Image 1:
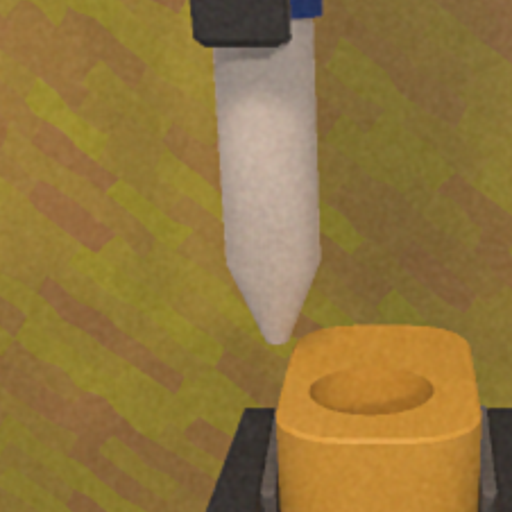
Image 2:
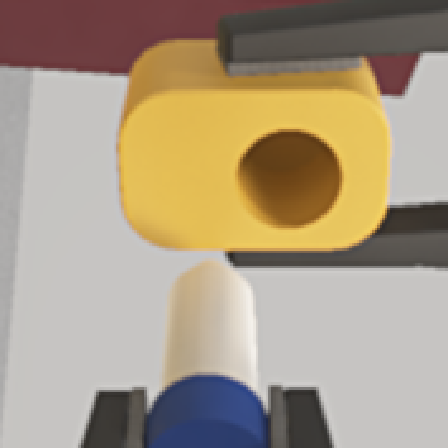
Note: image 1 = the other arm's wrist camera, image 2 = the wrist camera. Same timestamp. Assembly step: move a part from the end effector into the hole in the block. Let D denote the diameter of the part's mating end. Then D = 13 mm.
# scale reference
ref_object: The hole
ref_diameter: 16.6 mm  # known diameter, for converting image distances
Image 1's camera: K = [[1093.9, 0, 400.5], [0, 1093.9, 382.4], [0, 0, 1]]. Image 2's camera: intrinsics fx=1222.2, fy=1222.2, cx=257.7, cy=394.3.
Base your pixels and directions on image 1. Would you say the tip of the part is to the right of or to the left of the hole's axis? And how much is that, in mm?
12.7 mm left
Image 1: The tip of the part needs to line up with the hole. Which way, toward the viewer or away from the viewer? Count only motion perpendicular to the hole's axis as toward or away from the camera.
toward
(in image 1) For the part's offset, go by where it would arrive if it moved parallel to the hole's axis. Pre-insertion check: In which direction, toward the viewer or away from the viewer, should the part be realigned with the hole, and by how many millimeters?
Toward the viewer, 13.3 mm
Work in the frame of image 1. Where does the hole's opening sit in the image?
(371, 389)
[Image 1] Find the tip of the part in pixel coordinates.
(277, 340)
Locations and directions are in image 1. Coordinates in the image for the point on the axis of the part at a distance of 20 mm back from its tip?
(270, 201)
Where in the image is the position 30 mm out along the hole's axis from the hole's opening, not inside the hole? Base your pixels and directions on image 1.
(369, 164)
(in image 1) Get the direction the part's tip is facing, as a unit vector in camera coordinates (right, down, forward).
[0.00, 0.92, 0.38]
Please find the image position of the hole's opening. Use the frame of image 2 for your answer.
(289, 180)
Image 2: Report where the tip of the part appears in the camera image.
(210, 268)
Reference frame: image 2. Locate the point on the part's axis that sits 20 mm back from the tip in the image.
(209, 331)
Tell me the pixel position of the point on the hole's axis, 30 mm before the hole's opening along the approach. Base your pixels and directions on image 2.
(299, 268)
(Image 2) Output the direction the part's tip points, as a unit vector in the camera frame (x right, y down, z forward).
[-0.03, -0.54, 0.84]
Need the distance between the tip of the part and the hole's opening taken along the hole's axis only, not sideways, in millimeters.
2.5
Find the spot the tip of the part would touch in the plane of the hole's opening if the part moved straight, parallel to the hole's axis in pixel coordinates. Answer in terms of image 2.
(210, 260)
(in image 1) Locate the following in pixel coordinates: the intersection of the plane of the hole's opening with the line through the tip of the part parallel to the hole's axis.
(278, 356)
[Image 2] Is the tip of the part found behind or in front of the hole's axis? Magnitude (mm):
13.2 mm behind
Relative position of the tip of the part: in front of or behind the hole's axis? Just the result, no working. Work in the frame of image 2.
behind
